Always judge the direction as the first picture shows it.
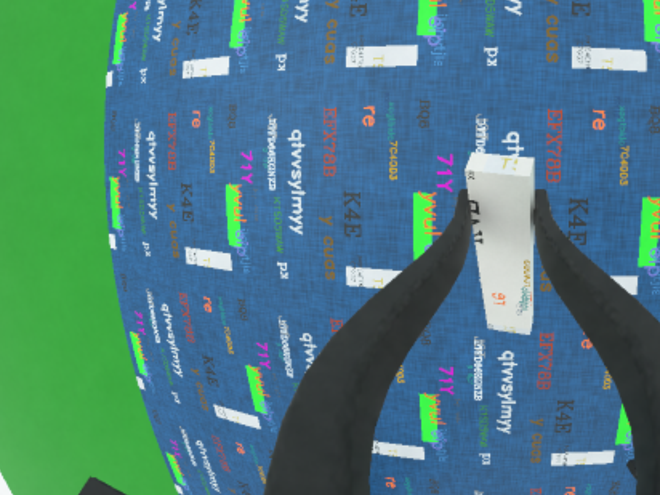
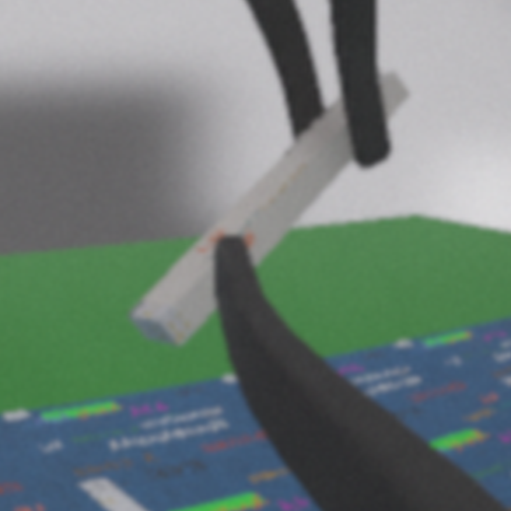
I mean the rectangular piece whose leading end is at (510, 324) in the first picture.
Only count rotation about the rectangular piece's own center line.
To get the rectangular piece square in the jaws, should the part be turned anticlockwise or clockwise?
anticlockwise
